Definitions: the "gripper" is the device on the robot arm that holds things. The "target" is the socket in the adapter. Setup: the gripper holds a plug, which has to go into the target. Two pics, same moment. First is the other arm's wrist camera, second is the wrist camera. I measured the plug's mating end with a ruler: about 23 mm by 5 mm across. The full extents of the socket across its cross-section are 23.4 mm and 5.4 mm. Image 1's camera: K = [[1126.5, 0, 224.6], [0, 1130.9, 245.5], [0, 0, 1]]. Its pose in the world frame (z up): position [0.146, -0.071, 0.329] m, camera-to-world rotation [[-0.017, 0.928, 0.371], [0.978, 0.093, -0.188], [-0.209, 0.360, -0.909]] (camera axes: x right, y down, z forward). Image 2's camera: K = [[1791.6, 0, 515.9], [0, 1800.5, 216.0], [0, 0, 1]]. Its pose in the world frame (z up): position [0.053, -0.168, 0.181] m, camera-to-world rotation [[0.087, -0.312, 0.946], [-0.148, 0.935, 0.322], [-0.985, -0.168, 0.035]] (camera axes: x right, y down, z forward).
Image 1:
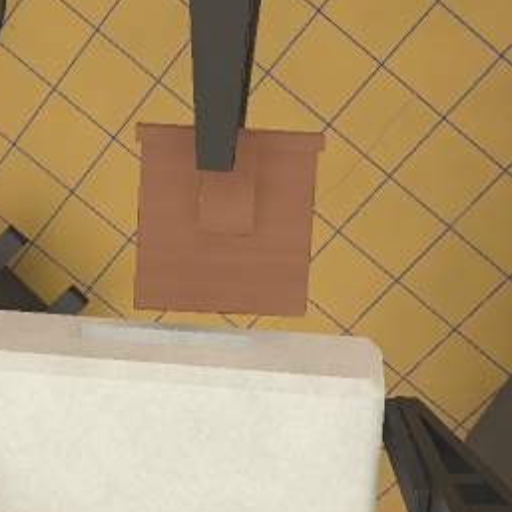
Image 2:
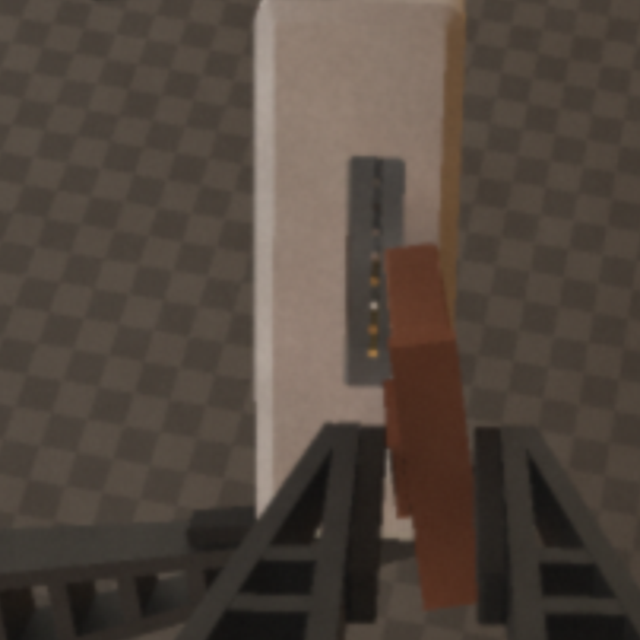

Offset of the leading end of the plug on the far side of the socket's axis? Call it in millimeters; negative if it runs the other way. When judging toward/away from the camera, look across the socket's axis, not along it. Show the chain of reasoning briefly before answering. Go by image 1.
Image 1: leading end at (219, 309), socket at (160, 337)
Image 2: leading end at (424, 356), socket at (374, 274)
Let g be the gap along the axis, d the offset away from image 1's camera, and s the offset to the right in image 1
s ≈ 7.7 mm
In image 1 it looks 3.9 mm out along the axis: 0.94 g + 0.33 d - 0.01 s = 3.9
In image 2 it looks 5.6 mm across the axis (right is positive): 0.98 d + 0.2 s = 5.6
Solving: g = 2.8 mm, d = 4.1 mm
Answer: 4.1

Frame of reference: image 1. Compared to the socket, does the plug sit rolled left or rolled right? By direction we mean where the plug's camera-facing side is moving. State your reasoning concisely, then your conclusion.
Across its leading end, its midline runs from (133, 305) to (304, 313)
Matched to the socket, that would run from (135, 302) to (304, 316)
So it's rolled about 8° right
Answer: Right

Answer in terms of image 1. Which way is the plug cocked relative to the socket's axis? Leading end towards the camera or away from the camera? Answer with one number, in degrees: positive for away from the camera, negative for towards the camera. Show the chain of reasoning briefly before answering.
If it were straight, the plug would be seen about 72° from end-on
It's seen about 76° from end-on
Its tail end leans 76 - 72 = 4° away from the camera, so its leading end points towards the camera
Answer: -4

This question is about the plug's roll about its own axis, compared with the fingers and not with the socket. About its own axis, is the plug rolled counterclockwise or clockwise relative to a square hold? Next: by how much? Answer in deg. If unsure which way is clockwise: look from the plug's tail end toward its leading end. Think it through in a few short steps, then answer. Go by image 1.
Across its leading end, its midline runs from (133, 305) to (304, 313)
Square in the fingers, that would run from (135, 302) to (304, 316)
So it's rolled about 8° counterclockwise
Answer: Counterclockwise, 8°
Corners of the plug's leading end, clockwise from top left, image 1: (134, 300), (302, 308), (306, 318), (133, 310)
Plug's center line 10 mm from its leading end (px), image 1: (223, 236)
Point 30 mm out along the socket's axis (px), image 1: (167, 109)
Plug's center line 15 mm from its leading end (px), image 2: (433, 428)
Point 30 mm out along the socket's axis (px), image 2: (359, 411)
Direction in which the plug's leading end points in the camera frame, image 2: [-0.10, -0.34, 0.93]
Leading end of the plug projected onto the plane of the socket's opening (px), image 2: (424, 345)
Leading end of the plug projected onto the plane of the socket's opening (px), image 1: (218, 328)

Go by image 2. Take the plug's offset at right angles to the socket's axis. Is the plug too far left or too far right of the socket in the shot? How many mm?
Right, 5.3 mm

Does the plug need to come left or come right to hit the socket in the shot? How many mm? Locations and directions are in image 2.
Left, 5.3 mm
